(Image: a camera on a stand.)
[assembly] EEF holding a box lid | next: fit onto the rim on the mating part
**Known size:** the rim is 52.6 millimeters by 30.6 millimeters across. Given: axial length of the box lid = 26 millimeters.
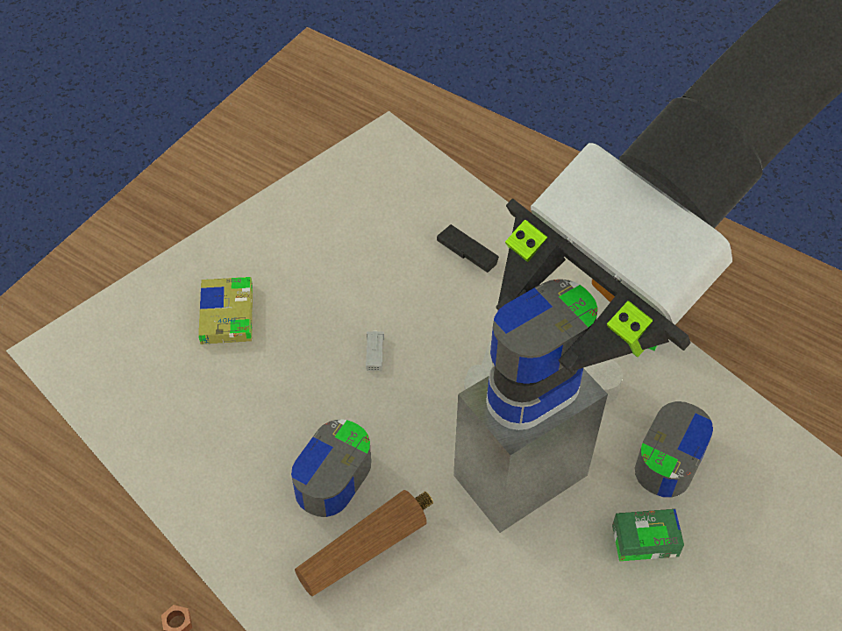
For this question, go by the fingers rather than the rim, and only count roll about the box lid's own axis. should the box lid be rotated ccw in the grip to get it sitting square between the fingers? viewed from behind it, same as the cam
yes
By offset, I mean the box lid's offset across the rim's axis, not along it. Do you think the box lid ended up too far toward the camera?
Yes
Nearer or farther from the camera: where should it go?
farther
